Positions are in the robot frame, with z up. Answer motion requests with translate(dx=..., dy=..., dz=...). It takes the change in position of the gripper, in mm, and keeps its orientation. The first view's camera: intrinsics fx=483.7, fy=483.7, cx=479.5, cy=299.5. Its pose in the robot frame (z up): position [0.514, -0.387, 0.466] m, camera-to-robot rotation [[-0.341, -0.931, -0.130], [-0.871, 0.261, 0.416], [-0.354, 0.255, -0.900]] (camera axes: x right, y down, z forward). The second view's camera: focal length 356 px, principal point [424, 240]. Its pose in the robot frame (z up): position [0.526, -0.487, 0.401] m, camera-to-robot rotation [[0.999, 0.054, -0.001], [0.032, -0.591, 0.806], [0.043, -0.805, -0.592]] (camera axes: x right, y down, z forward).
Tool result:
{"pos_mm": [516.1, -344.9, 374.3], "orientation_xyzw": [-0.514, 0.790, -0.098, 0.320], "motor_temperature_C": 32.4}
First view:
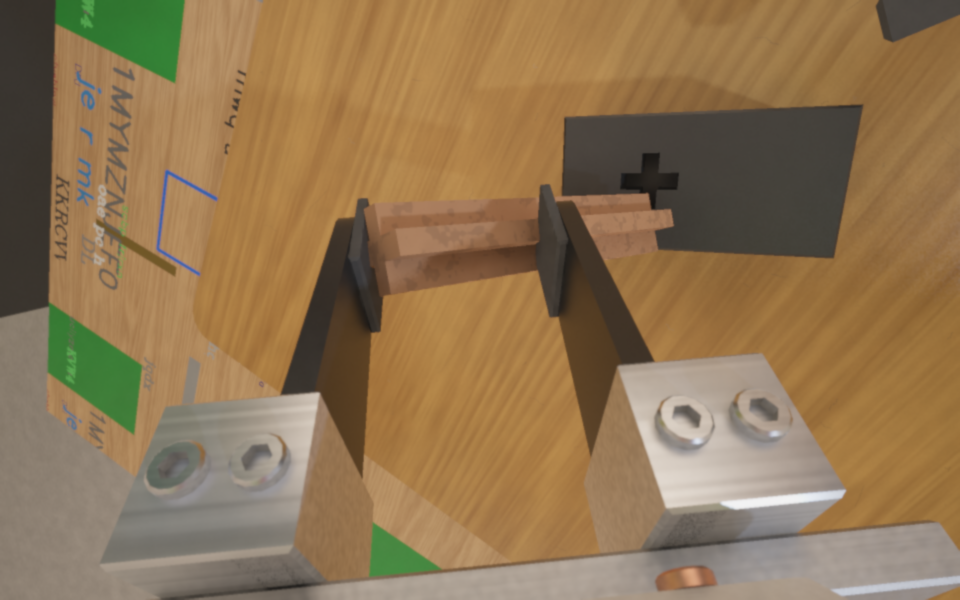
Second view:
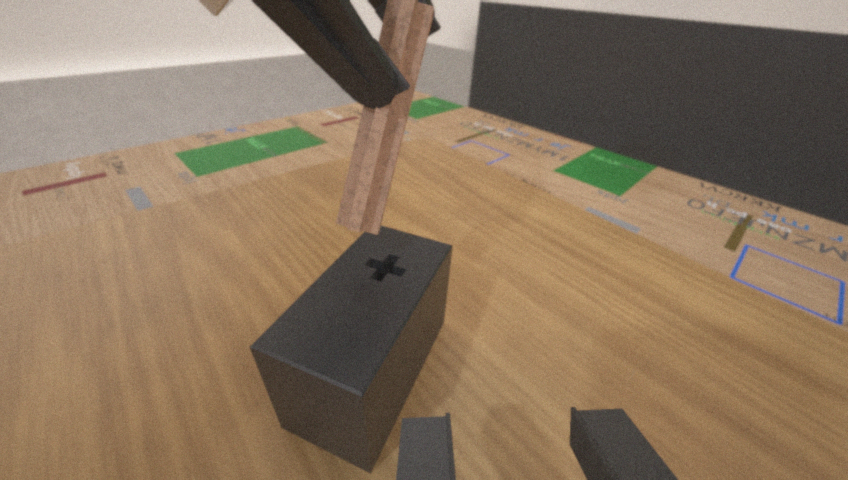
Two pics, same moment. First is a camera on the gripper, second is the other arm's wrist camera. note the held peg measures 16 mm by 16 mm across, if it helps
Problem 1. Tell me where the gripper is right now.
[516.1, -344.9, 374.3]
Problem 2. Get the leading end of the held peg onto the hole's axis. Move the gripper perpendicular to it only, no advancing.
translate(dx=10.6, dy=-3.2, dz=0.0)
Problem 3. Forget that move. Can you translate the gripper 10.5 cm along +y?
translate(dx=0.0, dy=105.0, dz=0.0)
